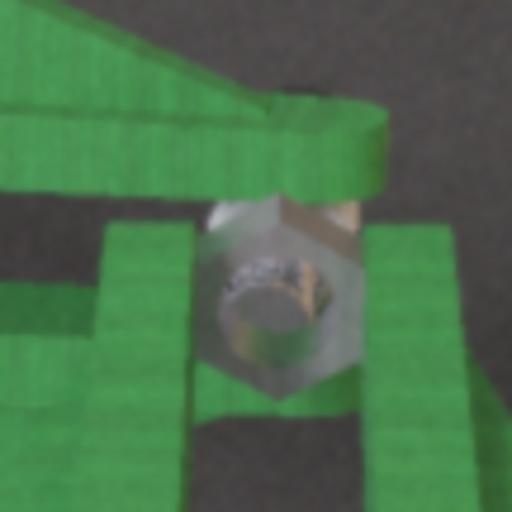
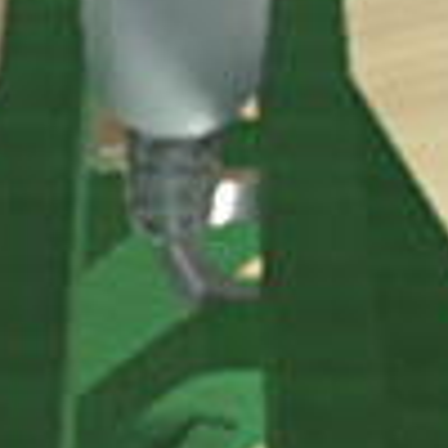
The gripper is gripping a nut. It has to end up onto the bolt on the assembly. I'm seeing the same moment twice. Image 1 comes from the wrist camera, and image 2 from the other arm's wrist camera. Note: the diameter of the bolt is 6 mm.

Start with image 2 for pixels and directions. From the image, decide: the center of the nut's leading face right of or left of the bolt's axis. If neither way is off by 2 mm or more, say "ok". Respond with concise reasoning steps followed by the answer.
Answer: Leading end at [242, 229], bolt at [172, 205]
Gap along the axis ≈ 4.6 mm
Pushed straight on, it lands at [245, 192]
Its miss has a component of 72.2 px right
Scale that way ≈ 15.43 px/mm
Offset = 72.2 / 15.43 = 4.7 mm
=> right
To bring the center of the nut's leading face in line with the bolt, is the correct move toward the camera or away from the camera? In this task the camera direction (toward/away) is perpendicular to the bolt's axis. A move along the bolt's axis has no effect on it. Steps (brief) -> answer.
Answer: Image 2: leading end at [242, 229], bolt at [172, 205]
Image 1: leading end at [279, 278], bolt at [266, 326]
Let g be the gap along the axis, d the offset away from image 2's camera, and s the offset to the right in image 2
s ≈ 4.7 mm
In image 2 it looks 1.5 mm out along the axis: 0.52 g - 0.85 d + 0.03 s = 1.5
In image 1 it looks 0.3 mm across the axis (right is positive): 0.98 d - 0.2 s = 0.3
Solving: g = 4.7 mm, d = 1.3 mm
=> toward
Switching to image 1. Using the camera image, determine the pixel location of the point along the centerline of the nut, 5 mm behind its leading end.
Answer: [279, 312]
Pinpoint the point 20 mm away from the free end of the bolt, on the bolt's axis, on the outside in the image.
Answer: [242, 460]
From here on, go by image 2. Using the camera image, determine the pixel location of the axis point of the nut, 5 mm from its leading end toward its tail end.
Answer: [235, 263]
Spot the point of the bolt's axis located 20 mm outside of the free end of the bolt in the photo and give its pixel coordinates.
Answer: [170, 350]
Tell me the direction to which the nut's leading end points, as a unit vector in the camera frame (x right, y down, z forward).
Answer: [0.09, -0.60, -0.80]
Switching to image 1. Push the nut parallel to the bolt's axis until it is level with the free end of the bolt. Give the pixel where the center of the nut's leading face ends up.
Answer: [283, 253]
